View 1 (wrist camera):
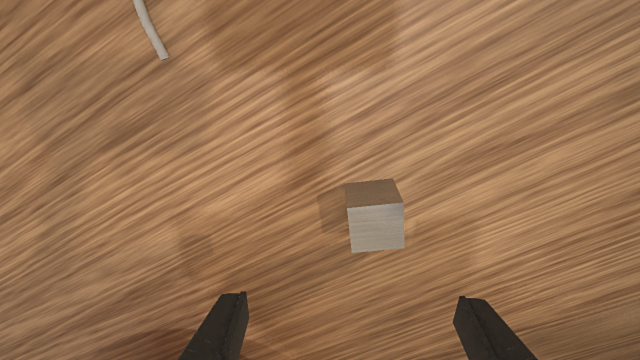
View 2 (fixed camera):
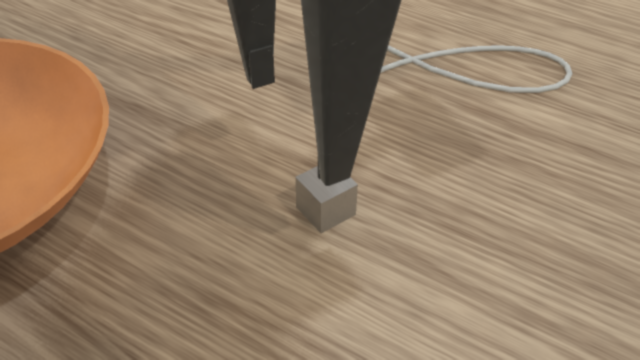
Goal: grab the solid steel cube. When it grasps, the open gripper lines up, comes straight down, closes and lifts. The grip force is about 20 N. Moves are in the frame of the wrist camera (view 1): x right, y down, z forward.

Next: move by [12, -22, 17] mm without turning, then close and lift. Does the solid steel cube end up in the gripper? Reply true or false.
false
